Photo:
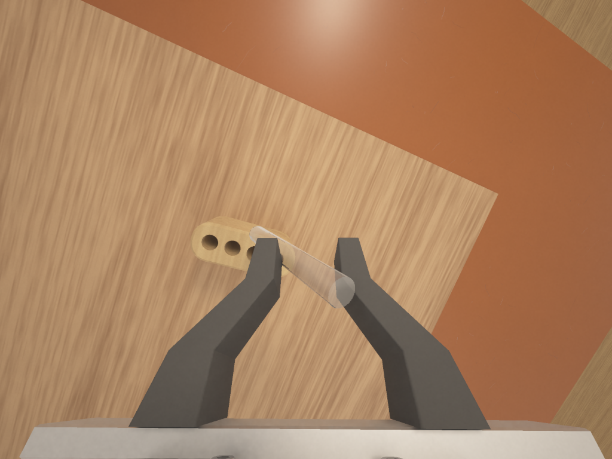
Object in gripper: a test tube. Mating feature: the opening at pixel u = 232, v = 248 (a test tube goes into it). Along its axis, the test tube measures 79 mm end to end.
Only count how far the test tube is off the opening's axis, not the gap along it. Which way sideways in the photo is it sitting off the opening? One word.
right
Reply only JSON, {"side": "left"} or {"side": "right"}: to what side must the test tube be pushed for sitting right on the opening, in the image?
{"side": "left"}
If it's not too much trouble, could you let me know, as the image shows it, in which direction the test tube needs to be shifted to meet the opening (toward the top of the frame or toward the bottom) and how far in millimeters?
Toward the bottom of the frame, 12.2 mm
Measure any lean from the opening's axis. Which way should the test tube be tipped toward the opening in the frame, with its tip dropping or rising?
dropping
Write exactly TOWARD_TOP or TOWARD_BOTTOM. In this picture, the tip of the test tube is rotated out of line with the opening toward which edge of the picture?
TOWARD_TOP
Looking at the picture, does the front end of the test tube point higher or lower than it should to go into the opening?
higher
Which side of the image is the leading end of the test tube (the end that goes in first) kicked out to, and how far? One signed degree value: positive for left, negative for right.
22°
